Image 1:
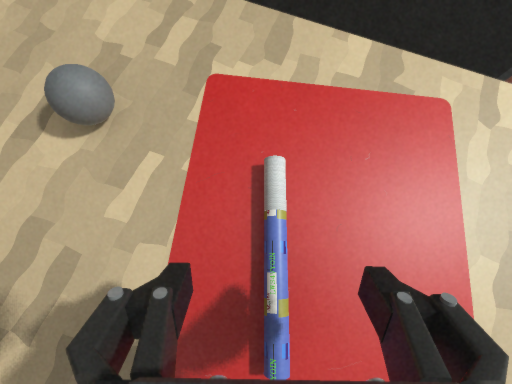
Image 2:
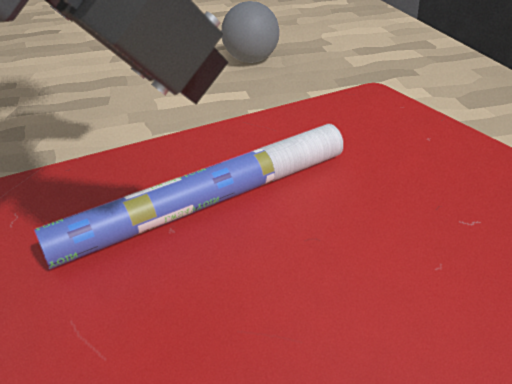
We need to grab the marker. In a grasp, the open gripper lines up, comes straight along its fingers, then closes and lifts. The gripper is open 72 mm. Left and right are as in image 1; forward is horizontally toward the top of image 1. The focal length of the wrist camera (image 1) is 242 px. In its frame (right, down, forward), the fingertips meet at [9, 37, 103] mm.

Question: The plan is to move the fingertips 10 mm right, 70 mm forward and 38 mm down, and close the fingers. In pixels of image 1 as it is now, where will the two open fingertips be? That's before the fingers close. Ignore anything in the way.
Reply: [229, 159] and [339, 162]

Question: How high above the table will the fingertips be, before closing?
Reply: 32 mm

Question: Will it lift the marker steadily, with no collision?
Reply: No.

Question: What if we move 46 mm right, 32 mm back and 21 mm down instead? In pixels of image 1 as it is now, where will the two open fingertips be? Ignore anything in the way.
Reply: [294, 345] and [446, 348]

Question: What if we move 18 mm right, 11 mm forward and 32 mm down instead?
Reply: [238, 252] and [365, 254]

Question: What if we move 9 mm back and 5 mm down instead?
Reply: [193, 298] and [357, 301]

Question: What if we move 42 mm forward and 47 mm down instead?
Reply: [213, 204] and [323, 207]

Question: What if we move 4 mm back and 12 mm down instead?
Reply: [197, 285] and [351, 288]

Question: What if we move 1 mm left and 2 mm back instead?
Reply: [189, 281] and [359, 284]

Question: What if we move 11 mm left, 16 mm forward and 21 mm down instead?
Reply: [183, 242] and [320, 245]
